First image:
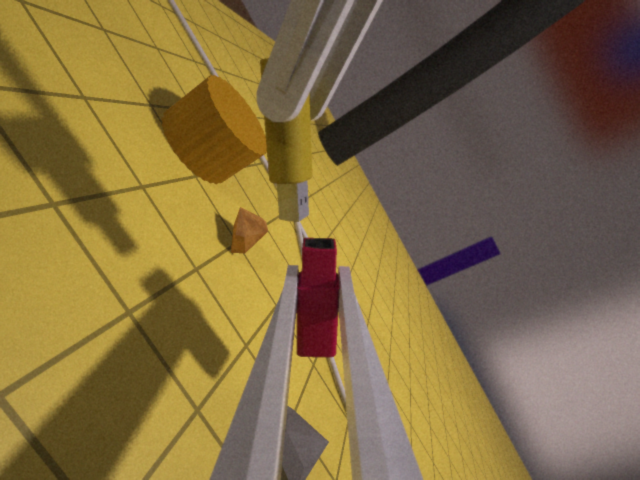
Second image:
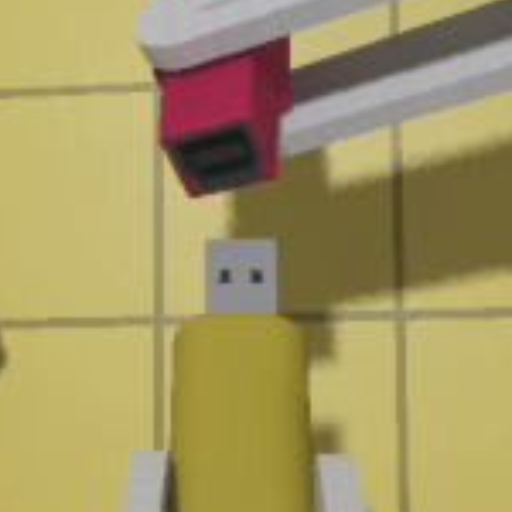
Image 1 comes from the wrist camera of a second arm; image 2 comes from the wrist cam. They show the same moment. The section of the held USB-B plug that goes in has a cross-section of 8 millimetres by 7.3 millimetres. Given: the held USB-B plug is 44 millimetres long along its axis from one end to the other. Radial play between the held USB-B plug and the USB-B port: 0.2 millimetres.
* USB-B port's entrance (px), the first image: (319, 243)
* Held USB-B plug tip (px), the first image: (293, 218)
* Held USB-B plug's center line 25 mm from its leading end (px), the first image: (288, 135)
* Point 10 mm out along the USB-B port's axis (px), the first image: (320, 213)
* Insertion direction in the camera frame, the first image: [-0.03, 0.94, 0.34]
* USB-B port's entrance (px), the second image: (219, 159)
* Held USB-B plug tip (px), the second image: (239, 257)
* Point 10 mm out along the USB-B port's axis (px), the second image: (216, 221)
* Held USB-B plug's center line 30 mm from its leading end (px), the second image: (240, 483)
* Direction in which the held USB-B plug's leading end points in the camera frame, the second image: [0.00, -0.82, 0.57]
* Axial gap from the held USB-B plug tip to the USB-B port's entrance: 8.1 mm
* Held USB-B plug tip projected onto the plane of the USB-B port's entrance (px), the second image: (240, 208)
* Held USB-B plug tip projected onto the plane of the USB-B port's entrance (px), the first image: (293, 242)
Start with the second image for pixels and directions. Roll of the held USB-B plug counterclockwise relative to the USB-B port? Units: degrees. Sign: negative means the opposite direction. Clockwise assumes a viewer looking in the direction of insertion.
-20
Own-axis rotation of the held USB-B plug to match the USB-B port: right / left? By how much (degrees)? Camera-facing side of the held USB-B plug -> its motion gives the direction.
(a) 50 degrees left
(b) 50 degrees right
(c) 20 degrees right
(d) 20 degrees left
d
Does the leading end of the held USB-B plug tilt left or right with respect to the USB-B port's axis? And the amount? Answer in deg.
Left, 1 degree
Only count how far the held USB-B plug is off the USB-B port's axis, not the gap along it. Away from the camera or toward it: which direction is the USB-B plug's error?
Away from the camera.
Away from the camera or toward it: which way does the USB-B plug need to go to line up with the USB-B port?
toward
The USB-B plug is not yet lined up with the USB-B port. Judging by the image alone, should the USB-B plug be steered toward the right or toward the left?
Toward the left
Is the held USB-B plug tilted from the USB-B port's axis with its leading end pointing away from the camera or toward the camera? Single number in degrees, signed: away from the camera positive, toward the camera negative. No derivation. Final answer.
-3
